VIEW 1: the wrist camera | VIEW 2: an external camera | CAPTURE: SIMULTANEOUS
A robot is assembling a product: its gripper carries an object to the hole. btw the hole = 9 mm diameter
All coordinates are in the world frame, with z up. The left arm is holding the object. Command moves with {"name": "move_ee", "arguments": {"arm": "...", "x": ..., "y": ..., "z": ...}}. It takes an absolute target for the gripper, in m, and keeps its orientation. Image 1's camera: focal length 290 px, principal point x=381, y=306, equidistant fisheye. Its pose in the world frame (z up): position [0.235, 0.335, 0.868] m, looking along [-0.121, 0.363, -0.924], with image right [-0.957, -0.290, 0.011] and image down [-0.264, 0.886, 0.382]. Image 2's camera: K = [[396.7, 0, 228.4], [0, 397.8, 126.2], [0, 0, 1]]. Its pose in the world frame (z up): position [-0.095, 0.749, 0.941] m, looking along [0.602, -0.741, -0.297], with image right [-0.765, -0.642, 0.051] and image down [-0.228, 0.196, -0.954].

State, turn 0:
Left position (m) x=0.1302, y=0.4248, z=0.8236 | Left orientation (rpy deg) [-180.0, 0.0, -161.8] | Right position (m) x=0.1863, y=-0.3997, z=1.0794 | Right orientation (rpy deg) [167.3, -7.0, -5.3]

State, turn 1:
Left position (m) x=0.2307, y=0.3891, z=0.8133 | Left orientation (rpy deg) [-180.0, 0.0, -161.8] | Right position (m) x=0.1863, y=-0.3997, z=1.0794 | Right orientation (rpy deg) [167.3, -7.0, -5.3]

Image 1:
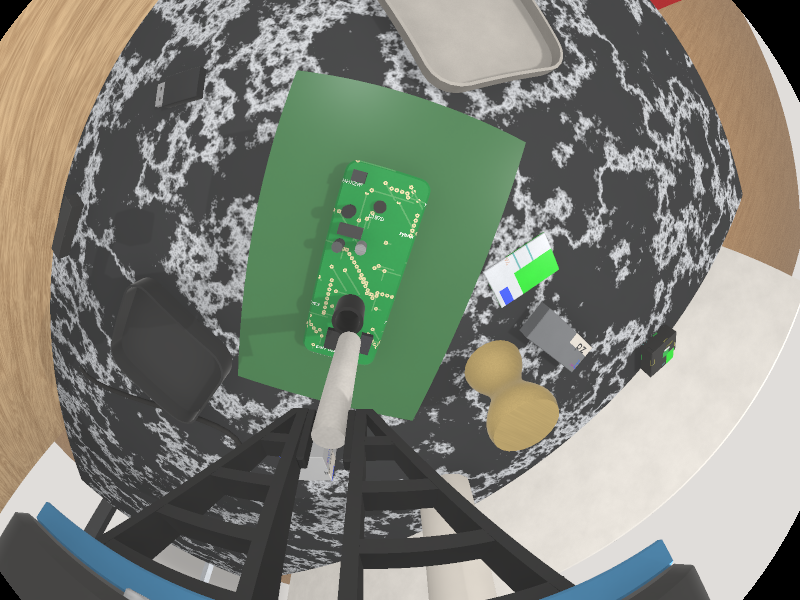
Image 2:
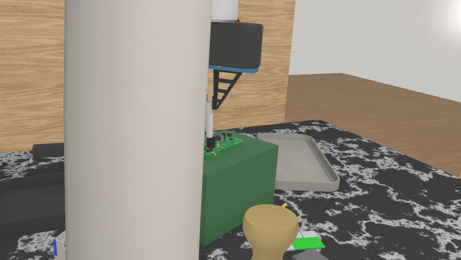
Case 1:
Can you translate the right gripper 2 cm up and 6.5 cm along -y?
{"name": "move_ee", "arguments": {"arm": "right", "x": 0.1863, "y": -0.4647, "z": 1.0994}}
